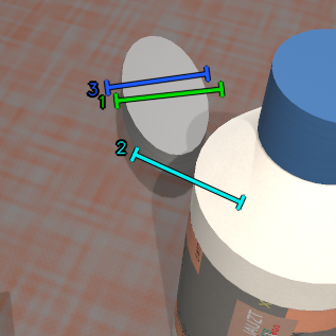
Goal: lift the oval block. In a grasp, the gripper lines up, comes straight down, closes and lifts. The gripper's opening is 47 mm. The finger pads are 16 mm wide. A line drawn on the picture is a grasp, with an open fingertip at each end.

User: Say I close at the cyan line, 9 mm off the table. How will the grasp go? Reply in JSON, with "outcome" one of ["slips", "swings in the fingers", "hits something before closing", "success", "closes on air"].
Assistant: {"outcome": "hits something before closing"}
